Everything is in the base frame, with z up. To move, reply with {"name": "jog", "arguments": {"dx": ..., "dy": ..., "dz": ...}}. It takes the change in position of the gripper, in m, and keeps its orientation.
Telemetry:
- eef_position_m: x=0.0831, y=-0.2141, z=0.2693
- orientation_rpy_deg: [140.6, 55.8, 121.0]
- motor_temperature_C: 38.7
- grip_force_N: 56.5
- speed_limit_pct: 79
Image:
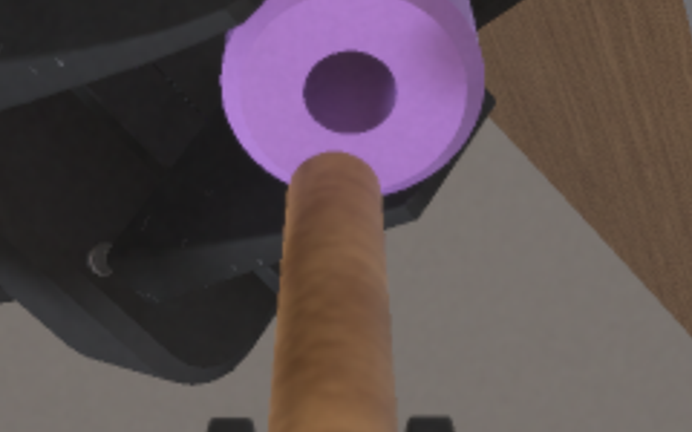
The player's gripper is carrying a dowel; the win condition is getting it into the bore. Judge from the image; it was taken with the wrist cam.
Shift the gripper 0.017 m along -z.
{"name": "jog", "arguments": {"dx": 0.0000, "dy": 0.0000, "dz": -0.0170}}
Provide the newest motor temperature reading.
38.7 C
